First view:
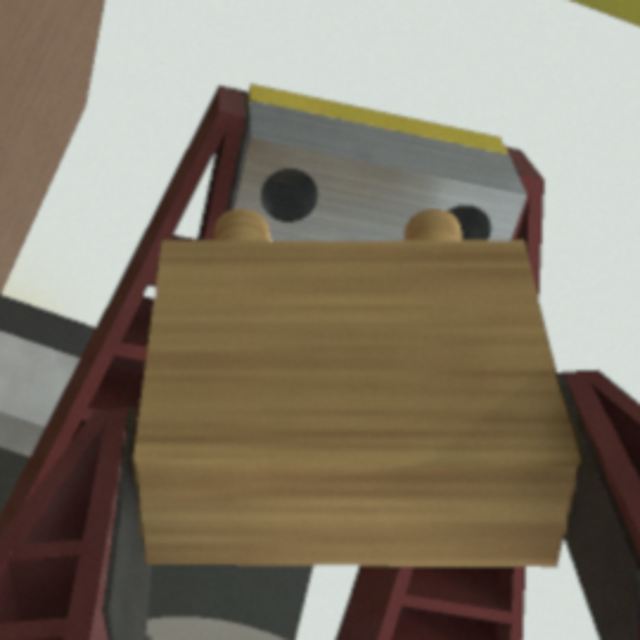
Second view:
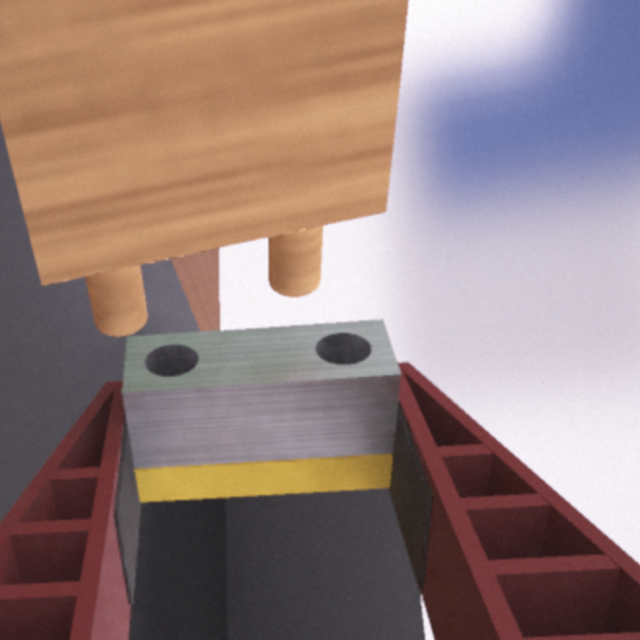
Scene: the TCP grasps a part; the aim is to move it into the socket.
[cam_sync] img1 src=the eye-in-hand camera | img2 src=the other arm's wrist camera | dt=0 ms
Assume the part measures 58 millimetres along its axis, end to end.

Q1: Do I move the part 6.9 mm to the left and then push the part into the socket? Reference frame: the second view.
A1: No. That move goes the wrong way. Swing the part's rear end 6.8° further from the camera, pivoting on its tip. Turn it 13.0° clockwise, as seen from its rear end. Shift the part 6.9 mm to the right. Then push it straight in.
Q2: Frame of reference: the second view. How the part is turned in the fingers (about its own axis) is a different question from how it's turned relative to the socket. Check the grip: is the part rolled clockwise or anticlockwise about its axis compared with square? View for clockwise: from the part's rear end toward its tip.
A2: clockwise
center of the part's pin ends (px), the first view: (336, 230)
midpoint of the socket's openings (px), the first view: (376, 213)
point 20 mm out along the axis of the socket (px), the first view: (389, 275)
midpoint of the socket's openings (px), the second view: (256, 354)
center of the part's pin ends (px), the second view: (208, 302)
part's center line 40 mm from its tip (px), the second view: (188, 29)
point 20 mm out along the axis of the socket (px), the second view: (253, 238)
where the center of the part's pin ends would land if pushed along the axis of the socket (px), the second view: (212, 356)
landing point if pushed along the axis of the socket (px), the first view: (332, 202)
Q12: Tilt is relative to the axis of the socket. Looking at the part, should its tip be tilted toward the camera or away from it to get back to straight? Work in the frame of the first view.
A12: away
